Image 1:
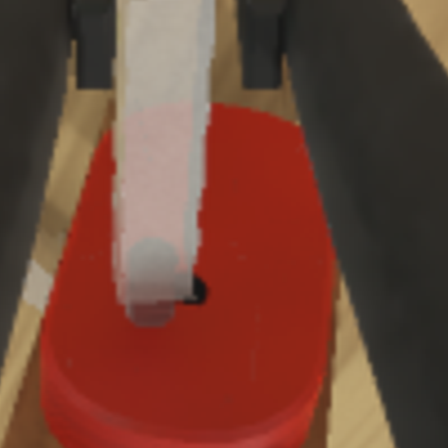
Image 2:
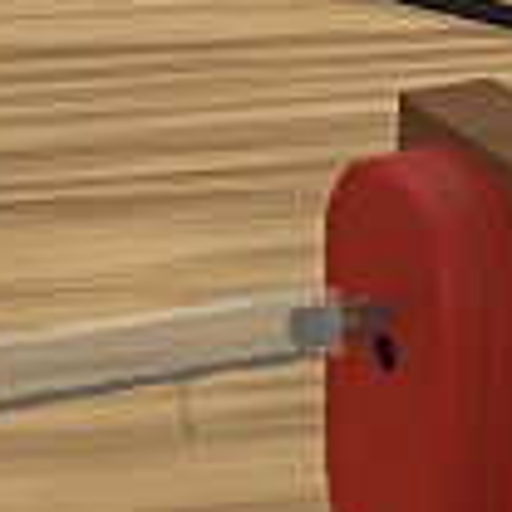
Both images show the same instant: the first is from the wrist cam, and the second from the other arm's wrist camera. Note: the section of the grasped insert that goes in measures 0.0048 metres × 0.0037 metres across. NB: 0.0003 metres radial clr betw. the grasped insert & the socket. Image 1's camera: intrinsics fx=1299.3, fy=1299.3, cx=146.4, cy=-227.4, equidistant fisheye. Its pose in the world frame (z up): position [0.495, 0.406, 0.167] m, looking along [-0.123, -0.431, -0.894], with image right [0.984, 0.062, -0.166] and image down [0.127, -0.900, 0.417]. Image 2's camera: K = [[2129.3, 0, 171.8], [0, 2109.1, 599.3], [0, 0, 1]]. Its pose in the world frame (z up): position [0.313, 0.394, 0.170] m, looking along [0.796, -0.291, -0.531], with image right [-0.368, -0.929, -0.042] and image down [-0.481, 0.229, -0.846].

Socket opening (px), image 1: (181, 290)
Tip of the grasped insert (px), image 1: (149, 320)
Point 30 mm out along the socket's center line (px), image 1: (208, 65)
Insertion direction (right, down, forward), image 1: [-0.06, 0.90, 0.43]
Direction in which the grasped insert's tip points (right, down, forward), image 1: [-0.03, 0.88, 0.48]
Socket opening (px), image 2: (384, 347)
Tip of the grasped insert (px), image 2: (388, 310)
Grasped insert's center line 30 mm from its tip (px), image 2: (107, 355)
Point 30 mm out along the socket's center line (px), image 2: (108, 406)
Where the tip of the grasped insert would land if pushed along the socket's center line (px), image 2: (396, 308)
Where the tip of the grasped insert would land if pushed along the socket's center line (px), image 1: (149, 325)
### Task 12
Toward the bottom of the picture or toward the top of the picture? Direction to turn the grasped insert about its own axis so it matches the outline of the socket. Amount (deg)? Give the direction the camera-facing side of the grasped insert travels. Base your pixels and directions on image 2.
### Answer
Down, 17°
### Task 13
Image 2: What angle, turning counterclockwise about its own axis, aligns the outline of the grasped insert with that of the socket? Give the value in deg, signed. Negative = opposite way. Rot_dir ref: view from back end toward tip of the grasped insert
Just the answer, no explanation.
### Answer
-17
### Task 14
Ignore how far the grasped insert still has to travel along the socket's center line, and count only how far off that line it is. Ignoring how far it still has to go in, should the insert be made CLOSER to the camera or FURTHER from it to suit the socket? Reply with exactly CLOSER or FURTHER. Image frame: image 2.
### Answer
FURTHER
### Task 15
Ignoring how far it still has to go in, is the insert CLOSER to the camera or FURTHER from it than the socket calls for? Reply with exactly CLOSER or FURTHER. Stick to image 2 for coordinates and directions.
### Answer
CLOSER
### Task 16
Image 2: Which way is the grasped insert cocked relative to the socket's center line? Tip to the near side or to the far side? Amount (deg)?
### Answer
Far side, 3°
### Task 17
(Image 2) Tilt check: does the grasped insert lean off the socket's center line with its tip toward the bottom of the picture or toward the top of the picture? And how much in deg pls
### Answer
Down, 2°
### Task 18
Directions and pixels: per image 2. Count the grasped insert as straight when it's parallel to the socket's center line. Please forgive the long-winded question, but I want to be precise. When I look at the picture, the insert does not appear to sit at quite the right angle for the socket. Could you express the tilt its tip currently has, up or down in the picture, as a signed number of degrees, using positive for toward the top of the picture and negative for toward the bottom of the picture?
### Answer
-2°
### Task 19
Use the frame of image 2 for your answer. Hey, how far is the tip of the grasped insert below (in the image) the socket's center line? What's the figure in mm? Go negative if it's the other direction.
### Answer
-3.6
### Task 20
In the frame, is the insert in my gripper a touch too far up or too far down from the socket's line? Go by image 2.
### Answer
up
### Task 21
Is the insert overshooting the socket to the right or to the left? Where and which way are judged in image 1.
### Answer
left
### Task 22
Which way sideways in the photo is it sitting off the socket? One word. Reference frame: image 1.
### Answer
left
